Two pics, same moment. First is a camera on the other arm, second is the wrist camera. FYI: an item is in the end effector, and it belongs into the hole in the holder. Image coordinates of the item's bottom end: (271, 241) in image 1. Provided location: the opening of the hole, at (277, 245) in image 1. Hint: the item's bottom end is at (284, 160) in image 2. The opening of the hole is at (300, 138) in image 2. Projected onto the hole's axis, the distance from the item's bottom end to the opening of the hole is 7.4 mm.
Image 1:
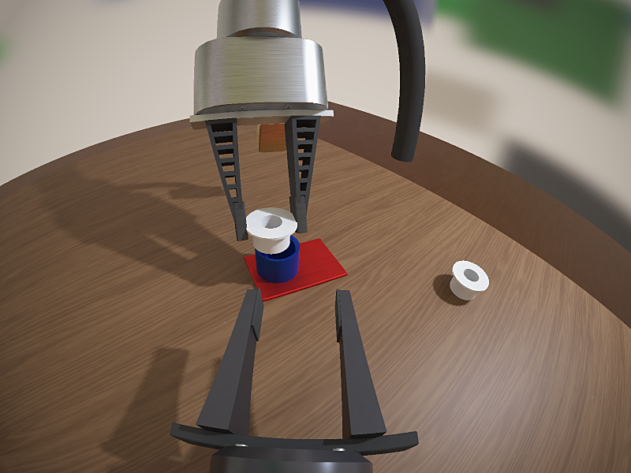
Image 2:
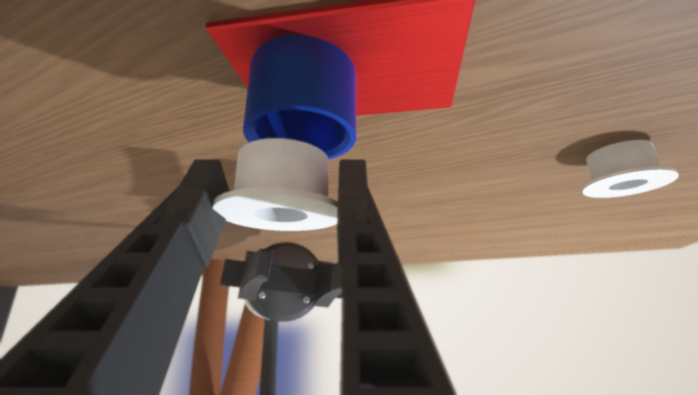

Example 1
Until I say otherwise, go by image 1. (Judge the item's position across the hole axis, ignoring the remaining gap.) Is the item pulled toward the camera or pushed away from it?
pulled

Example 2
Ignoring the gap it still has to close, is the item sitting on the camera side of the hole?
Yes

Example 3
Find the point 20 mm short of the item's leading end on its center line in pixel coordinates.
(270, 221)

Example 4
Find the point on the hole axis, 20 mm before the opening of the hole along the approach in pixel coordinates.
(277, 226)

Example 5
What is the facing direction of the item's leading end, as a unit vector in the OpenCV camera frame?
[-0.09, 0.78, 0.61]

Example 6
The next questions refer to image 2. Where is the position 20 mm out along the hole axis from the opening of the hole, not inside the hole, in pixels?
(297, 191)

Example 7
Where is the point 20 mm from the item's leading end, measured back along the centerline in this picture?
(280, 215)

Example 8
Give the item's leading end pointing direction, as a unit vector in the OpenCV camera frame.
[0.00, -0.95, 0.33]

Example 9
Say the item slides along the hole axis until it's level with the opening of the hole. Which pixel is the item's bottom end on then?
(285, 141)

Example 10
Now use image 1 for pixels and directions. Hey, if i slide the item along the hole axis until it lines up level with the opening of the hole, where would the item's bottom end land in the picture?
(271, 248)
